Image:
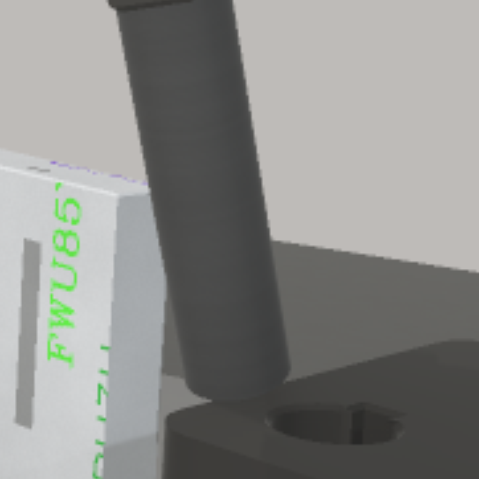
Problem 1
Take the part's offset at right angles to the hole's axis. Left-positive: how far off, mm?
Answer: 16 mm
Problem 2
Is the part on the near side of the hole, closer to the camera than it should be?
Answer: No
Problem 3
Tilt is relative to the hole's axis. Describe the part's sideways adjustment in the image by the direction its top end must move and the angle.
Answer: Right, 11°
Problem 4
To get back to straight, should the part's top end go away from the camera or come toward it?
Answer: Away
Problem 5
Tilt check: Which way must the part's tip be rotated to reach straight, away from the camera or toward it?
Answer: The tip must be rotated 16° toward the camera.
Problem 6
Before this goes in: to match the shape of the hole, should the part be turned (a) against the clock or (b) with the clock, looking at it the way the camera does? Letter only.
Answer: b
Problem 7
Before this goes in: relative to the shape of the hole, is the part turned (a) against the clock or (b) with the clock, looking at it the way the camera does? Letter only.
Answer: a
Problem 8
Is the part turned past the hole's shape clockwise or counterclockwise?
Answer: counterclockwise
